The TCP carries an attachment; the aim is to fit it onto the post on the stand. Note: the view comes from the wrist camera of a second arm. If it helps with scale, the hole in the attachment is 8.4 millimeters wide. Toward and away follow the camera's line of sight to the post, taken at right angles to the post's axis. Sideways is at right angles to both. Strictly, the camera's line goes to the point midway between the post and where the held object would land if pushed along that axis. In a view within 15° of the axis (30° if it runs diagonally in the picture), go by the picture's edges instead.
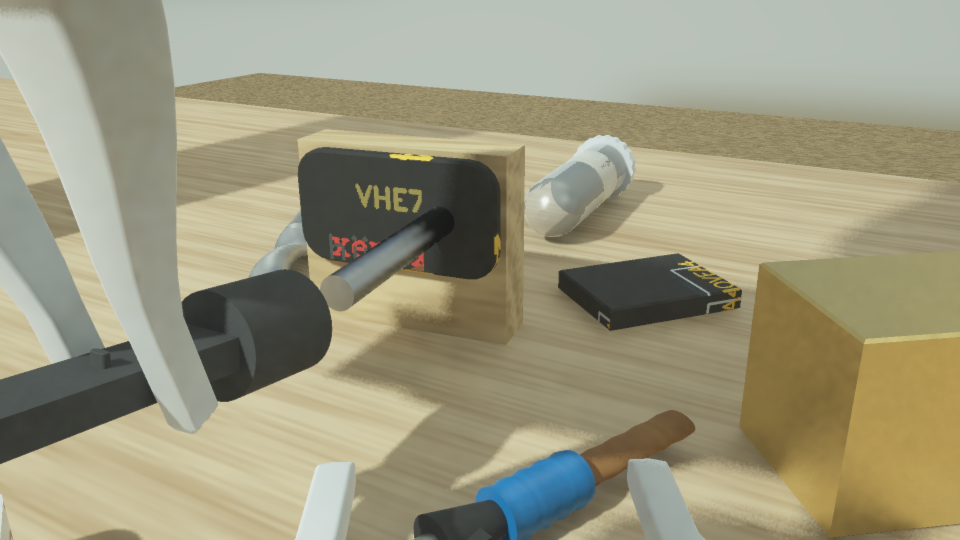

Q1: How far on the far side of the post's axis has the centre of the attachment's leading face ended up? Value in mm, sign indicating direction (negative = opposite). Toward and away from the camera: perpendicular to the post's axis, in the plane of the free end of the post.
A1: -4.8

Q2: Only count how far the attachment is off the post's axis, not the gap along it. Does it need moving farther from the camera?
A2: Yes.

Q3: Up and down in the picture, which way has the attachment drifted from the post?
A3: Up

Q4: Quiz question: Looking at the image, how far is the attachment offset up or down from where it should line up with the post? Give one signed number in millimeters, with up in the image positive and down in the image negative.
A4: +0.7 mm

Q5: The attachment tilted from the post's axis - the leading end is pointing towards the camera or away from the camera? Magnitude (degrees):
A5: Towards, 1 degree

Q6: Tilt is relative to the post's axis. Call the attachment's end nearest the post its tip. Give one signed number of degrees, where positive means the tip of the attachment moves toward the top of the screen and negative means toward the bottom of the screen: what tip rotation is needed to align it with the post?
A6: 11

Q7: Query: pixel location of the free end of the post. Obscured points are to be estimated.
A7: (336, 293)

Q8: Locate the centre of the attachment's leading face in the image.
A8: (292, 319)

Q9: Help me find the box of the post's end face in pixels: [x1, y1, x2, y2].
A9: [320, 275, 353, 311]

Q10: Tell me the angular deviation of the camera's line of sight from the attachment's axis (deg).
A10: 44 degrees

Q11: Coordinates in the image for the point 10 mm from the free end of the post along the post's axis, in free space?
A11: (309, 312)

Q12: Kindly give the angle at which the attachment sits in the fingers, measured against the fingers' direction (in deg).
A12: 67 degrees

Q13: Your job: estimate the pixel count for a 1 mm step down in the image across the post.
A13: 5.0

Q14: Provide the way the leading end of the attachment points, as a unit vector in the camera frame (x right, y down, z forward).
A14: [0.48, -0.18, 0.86]

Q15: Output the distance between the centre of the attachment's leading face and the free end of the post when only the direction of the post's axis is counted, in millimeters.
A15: 20.2 mm

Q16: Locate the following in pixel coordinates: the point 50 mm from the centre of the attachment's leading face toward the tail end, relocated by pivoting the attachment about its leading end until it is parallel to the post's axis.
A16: (64, 476)
